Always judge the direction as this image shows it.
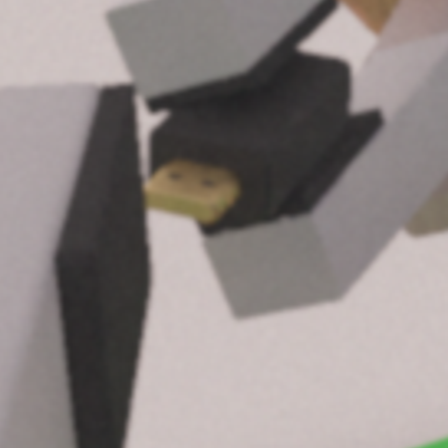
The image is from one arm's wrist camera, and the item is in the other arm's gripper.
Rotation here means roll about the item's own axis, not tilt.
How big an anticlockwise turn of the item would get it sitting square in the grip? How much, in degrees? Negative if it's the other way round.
25
